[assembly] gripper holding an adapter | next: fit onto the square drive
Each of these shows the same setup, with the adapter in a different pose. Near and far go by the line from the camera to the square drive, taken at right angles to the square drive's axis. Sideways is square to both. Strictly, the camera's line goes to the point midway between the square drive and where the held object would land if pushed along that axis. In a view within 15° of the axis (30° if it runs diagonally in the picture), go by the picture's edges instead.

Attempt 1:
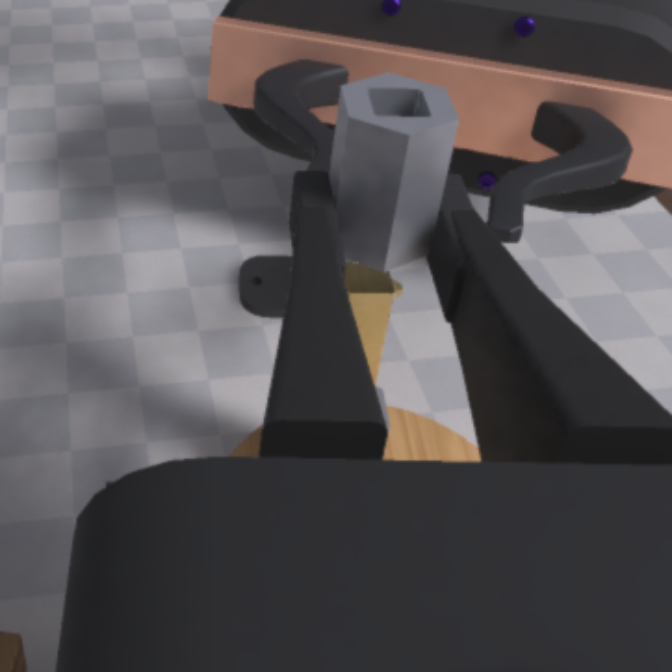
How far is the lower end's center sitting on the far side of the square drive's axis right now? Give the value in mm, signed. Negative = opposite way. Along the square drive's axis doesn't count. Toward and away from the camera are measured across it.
0
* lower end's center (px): (374, 237)
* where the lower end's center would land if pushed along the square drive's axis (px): (367, 277)
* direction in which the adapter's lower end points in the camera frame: [-0.02, 0.81, 0.59]
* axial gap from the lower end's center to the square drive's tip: 10 mm

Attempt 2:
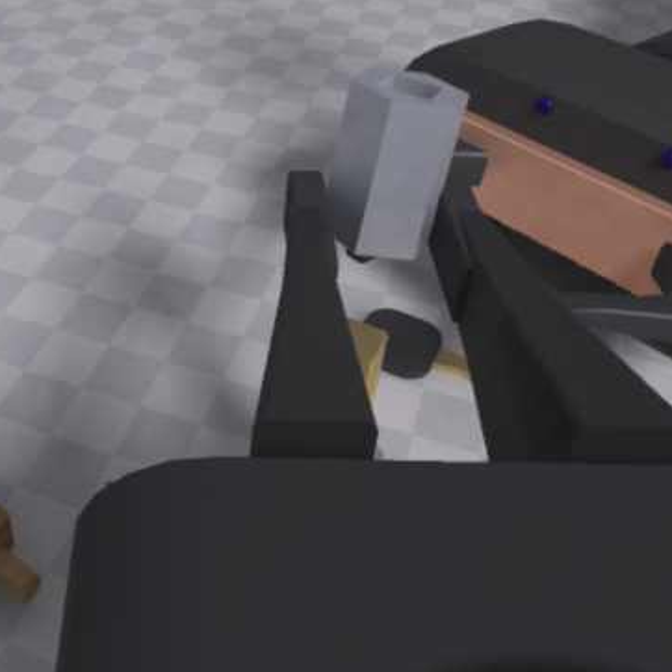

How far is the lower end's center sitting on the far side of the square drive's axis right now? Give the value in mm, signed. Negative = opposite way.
-4
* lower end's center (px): (373, 234)
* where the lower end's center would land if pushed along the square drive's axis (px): (353, 349)
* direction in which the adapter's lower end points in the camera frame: [-0.14, 0.89, 0.43]
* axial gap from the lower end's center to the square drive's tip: 31 mm

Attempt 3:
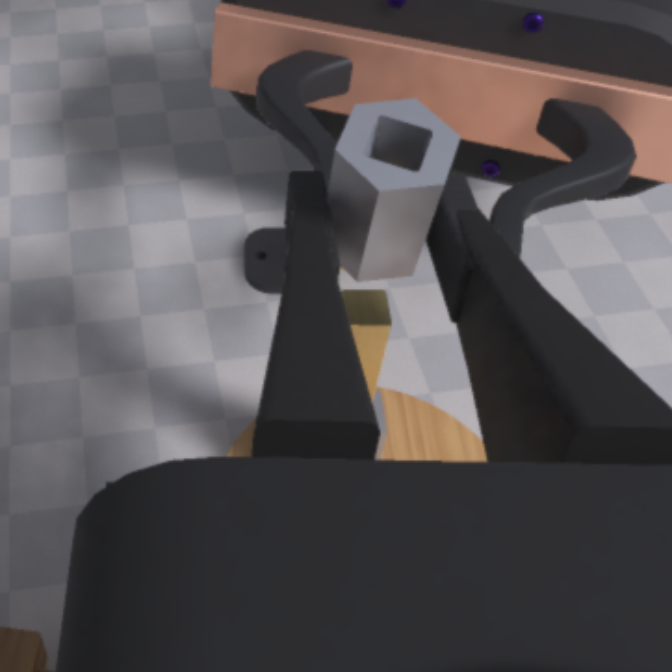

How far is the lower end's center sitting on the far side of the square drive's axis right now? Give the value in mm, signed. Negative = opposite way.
4
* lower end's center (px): (373, 238)
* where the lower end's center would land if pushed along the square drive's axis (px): (363, 290)
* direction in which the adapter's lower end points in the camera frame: [0.02, 0.57, 0.82]
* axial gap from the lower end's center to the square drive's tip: 16 mm

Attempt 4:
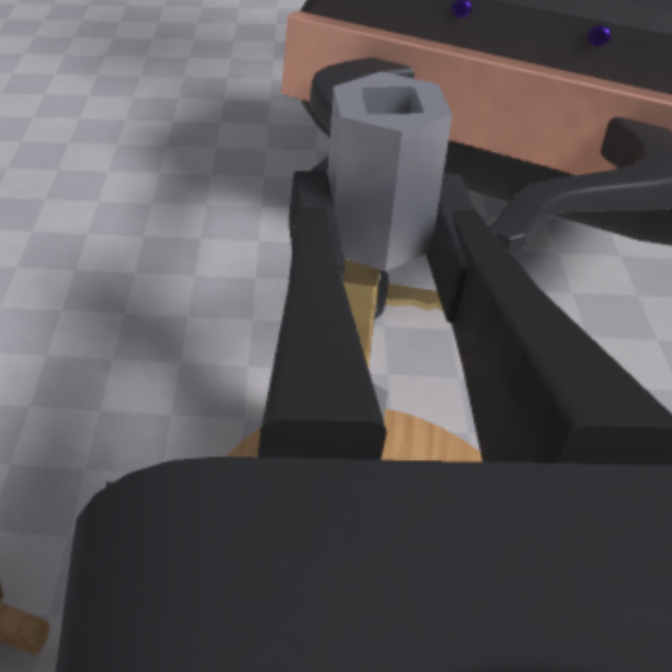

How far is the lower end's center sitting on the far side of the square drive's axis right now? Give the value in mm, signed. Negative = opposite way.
1
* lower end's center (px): (376, 236)
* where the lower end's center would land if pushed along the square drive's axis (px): (372, 267)
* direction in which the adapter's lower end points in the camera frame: [0.03, 0.82, 0.58]
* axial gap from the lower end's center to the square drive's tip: 8 mm

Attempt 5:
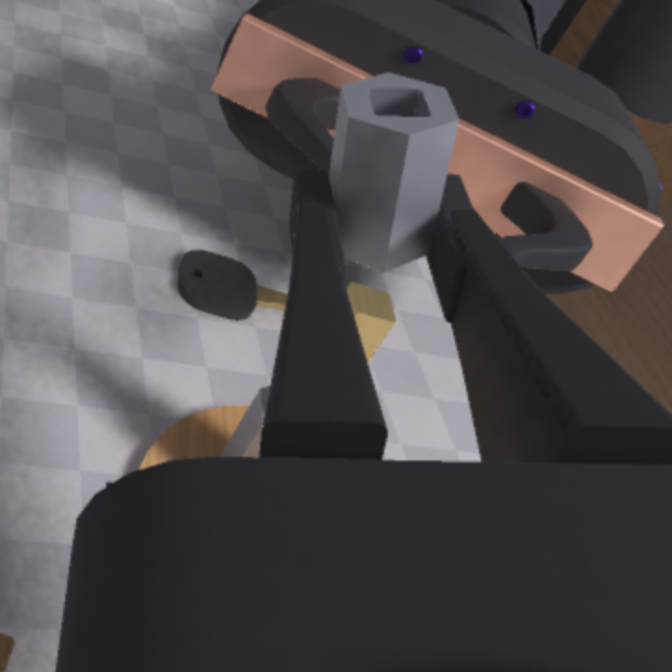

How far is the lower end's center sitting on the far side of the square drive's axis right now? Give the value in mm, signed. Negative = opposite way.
-8
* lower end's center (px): (374, 237)
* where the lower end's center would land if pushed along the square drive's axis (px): (334, 302)
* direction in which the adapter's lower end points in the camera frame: [-0.02, 0.81, 0.59]
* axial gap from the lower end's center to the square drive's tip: 18 mm

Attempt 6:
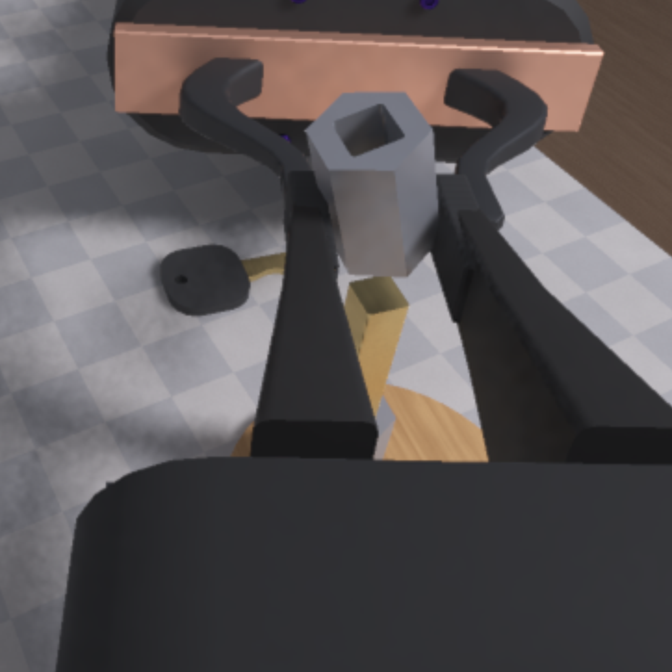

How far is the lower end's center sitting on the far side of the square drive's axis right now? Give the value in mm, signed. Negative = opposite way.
3
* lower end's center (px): (383, 238)
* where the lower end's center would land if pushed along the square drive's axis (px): (371, 282)
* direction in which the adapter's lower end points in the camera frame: [0.23, 0.65, 0.72]
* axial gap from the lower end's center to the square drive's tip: 13 mm

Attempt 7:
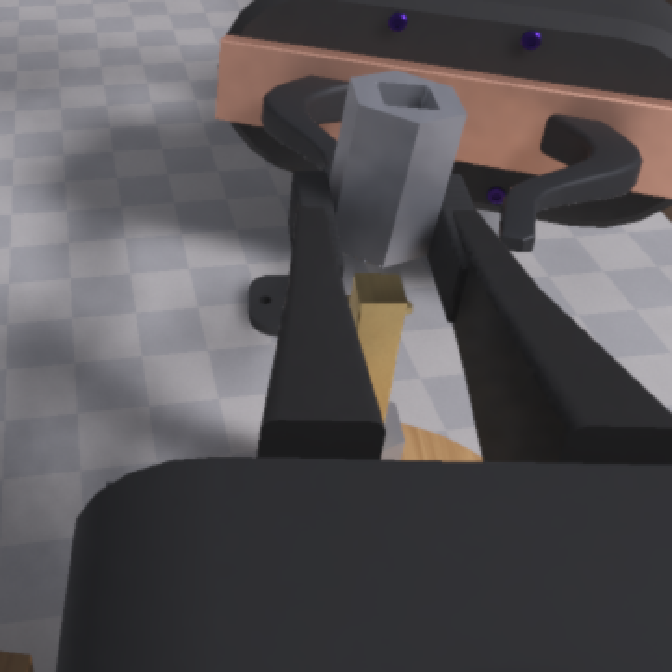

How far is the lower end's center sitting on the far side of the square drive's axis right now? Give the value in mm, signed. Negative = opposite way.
1
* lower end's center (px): (373, 236)
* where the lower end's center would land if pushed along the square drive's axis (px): (366, 283)
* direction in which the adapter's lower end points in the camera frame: [-0.10, 0.84, 0.53]
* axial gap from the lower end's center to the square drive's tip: 12 mm

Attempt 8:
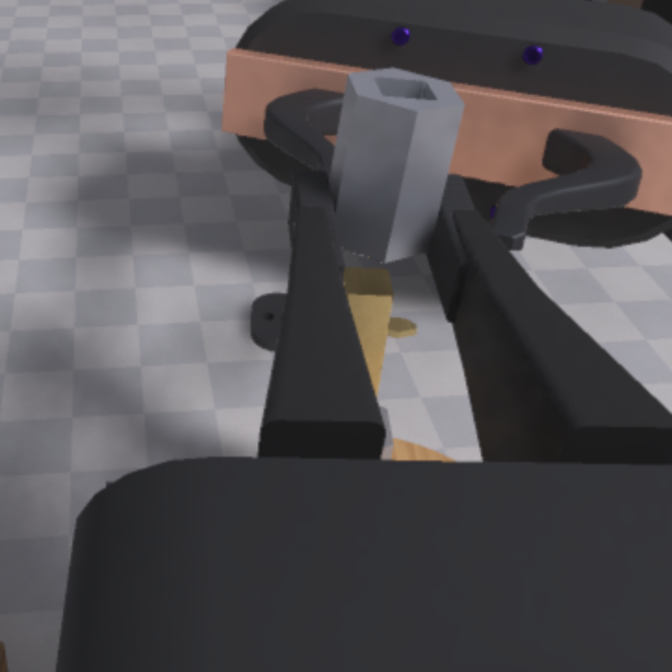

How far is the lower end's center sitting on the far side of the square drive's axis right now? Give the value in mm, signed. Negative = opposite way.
0
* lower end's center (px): (374, 234)
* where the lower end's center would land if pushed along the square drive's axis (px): (367, 281)
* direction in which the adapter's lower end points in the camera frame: [-0.09, 0.88, 0.46]
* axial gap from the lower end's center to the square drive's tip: 11 mm
